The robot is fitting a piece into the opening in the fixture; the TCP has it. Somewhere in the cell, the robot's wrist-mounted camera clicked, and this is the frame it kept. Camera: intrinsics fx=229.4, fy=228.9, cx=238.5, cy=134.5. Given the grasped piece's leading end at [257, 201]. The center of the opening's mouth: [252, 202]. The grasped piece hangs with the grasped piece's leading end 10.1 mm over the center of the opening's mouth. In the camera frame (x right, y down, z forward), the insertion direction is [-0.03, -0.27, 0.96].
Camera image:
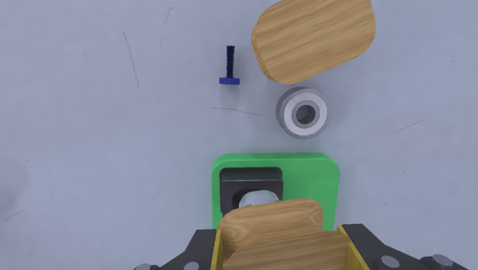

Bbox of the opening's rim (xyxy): [232, 189, 272, 215]
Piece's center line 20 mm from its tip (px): [268, 226]
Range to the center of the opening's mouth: 13.9 cm
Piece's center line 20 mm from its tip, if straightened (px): [262, 225]
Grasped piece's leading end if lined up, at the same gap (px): [254, 213]
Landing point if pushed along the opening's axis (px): [255, 191]

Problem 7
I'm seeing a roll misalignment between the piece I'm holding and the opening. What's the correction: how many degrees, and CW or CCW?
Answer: 3.0° CW

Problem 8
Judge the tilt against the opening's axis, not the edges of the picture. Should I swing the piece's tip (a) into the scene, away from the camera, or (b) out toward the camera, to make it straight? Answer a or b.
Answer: a

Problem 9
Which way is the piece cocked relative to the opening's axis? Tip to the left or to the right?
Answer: Left

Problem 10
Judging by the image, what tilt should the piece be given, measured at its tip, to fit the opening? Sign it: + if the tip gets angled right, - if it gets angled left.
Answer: 8.0°

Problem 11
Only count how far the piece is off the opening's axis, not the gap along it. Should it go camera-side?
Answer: No.

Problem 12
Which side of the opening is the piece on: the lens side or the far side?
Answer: the lens side
